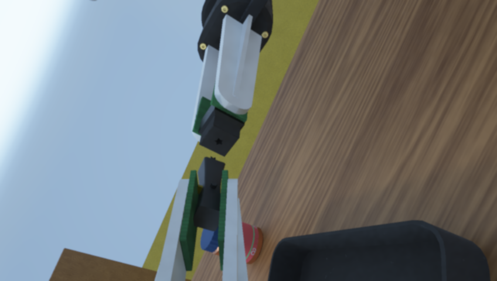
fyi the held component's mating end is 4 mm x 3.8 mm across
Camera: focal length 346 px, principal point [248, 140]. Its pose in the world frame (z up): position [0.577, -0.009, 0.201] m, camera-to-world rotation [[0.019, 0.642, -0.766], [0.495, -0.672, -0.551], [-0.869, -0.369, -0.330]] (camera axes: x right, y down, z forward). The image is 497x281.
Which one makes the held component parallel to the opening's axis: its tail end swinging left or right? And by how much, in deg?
Left, 3.3°

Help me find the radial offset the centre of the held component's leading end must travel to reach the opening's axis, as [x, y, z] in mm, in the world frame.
[0.0, 5.8, 0.0]

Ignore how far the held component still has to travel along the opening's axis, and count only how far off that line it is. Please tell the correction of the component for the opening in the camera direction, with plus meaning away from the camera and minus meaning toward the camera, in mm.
-5.5 mm

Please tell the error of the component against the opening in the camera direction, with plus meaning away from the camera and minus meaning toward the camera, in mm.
+5.5 mm

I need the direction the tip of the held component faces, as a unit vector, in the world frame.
[-0.99, -0.15, -0.05]

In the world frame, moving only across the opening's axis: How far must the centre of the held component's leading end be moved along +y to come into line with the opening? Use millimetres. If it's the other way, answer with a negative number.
5.8

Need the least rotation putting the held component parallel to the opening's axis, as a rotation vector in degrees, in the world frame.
[1, 0, -9]

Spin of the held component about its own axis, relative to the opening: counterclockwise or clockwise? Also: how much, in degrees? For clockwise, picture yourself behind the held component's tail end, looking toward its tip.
Unclear from this view: somewhere between 8.0° clockwise and 29.0° counterclockwise. I'd look again from closer, or from another side.

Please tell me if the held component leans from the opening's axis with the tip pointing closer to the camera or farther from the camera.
Farther
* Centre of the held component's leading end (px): [212, 159]
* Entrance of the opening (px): [219, 141]
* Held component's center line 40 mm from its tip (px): [207, 217]
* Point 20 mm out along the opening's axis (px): [214, 169]
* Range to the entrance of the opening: 17.0 cm
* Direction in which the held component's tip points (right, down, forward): [-0.05, -0.51, 0.86]
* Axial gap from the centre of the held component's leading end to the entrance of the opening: 7.5 mm
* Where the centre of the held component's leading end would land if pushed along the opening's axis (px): [213, 149]
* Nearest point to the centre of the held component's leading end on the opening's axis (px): [217, 151]
